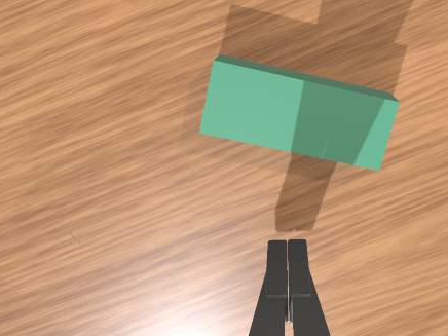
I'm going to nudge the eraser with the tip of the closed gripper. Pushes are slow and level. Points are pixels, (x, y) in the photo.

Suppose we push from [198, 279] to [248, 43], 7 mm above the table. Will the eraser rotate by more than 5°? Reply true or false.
true
